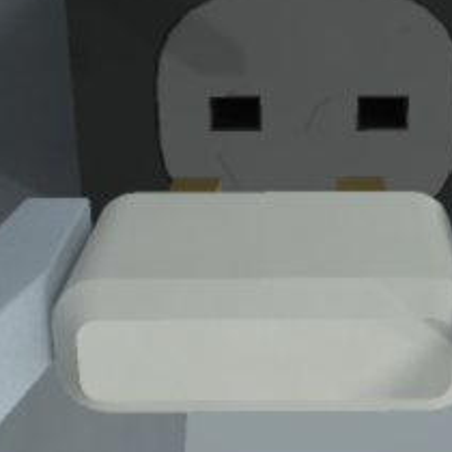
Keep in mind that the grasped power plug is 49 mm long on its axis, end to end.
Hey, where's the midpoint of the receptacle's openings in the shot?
(308,113)
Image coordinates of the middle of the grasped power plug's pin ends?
(279,190)
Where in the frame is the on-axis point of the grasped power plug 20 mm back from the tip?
(274,245)
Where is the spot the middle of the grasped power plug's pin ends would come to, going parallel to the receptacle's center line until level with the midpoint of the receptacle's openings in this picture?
(282,150)
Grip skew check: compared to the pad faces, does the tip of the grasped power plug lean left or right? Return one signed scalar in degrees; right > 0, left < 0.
0
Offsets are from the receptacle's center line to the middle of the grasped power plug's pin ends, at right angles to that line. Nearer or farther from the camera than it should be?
farther
